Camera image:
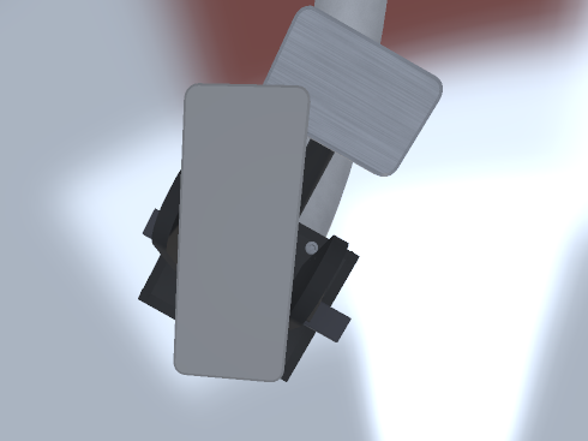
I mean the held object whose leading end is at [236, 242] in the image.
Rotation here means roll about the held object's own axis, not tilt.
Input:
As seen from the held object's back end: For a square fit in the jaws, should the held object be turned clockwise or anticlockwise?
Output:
anticlockwise
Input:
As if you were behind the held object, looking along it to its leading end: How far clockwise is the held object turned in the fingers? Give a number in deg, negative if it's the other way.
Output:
24.8
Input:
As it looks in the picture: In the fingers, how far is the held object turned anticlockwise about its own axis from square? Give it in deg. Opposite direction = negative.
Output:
24.8
